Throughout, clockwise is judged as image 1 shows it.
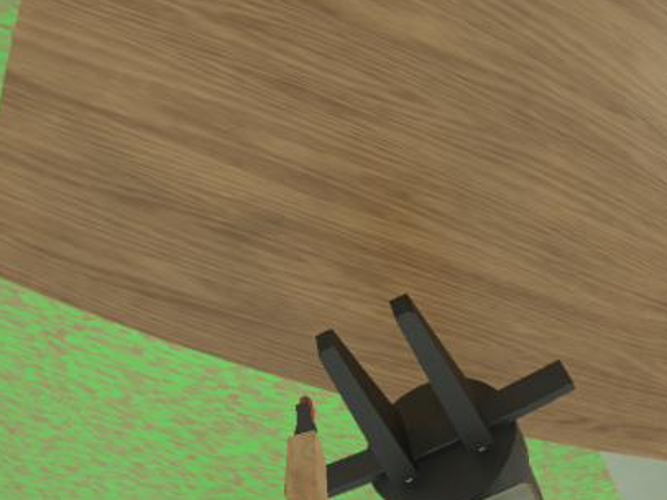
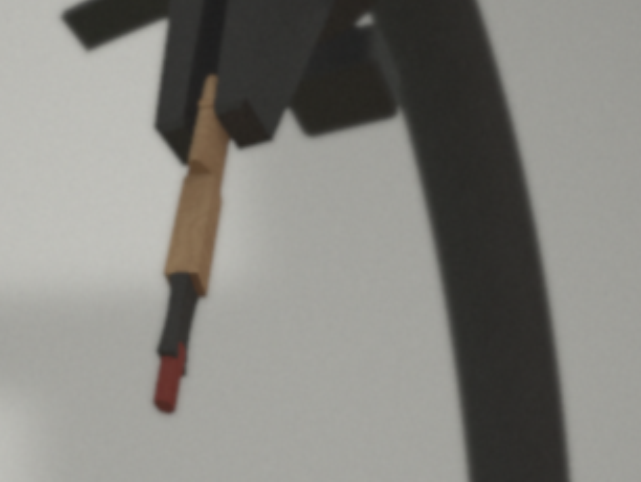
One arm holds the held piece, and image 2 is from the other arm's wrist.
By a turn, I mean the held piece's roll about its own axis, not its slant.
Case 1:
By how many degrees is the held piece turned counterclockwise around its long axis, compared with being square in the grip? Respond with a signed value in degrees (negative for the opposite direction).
17.1

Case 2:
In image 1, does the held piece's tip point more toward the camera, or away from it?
away

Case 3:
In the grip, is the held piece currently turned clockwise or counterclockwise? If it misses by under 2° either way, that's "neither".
counterclockwise
